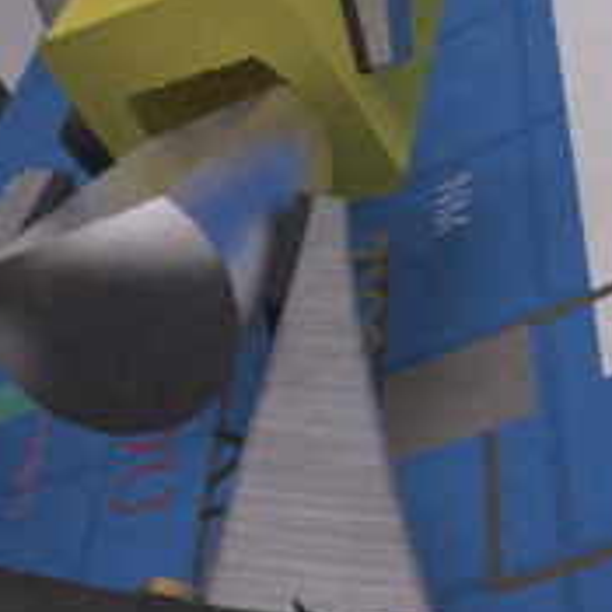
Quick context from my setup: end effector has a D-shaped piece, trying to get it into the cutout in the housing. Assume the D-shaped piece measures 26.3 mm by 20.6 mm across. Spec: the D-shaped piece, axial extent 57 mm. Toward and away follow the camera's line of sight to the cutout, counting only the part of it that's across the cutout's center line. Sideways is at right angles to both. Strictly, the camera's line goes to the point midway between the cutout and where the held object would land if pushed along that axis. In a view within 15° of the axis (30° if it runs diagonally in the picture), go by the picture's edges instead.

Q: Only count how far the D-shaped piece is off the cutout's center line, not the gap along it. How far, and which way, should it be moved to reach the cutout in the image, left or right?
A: 4.7 mm left
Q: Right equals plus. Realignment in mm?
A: -4.7 mm
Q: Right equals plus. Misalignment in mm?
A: 4.7 mm
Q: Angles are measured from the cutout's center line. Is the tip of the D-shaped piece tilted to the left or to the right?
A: The tip is tilted to the right.
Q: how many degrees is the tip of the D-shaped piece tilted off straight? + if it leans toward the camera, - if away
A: -27°
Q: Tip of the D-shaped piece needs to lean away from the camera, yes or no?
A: No
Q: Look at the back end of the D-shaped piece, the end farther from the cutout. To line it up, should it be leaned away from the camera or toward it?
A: Away
